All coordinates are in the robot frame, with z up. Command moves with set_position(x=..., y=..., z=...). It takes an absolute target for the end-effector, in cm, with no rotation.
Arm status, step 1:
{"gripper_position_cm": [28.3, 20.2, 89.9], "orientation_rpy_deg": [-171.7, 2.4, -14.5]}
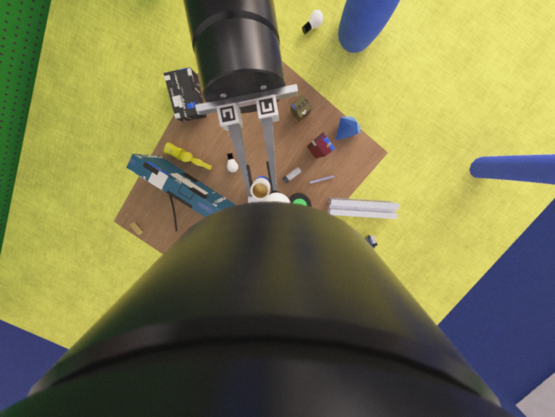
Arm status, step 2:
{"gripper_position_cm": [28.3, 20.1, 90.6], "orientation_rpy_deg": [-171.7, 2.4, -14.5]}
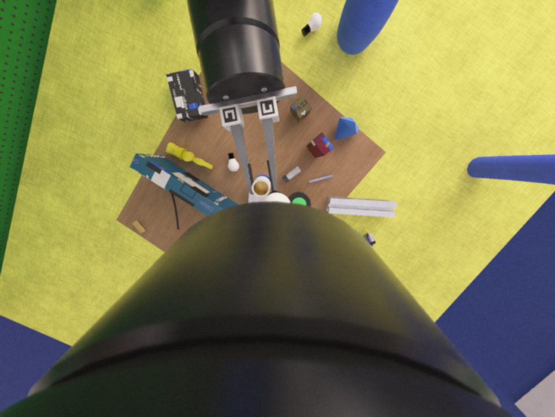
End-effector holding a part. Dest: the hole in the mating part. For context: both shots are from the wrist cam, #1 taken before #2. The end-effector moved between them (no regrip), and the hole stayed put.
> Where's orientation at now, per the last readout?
[-171.7, 2.4, -14.5]
